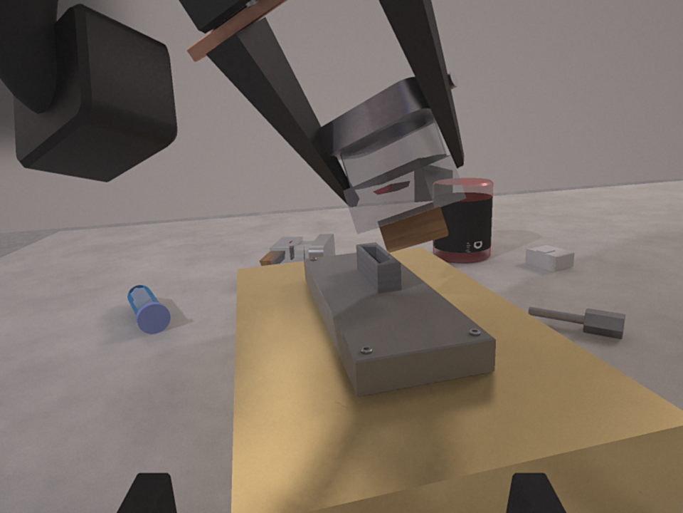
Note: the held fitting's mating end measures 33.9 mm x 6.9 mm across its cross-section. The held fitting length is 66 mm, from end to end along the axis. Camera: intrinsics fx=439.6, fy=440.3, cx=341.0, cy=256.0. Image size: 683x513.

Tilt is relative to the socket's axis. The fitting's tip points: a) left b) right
b
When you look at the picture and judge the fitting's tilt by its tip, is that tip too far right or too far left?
The tip is too far right.
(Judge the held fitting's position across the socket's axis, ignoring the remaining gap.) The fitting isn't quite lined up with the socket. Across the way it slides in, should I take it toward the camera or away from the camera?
away
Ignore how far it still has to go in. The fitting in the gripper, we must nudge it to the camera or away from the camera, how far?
Away from the camera, 14.8 mm.
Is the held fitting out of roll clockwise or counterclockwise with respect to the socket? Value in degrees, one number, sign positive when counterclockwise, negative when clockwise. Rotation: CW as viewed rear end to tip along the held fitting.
41
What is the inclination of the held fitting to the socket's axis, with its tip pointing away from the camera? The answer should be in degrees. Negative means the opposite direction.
-13
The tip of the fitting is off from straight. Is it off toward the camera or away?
toward
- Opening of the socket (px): (376, 252)
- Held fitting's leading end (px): (420, 243)
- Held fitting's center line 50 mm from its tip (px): (387, 141)
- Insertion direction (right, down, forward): [0.06, 0.96, 0.28]
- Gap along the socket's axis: 8.1 mm
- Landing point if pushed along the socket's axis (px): (420, 260)
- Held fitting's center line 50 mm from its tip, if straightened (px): (419, 133)
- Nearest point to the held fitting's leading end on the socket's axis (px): (376, 237)
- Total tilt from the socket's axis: 21°
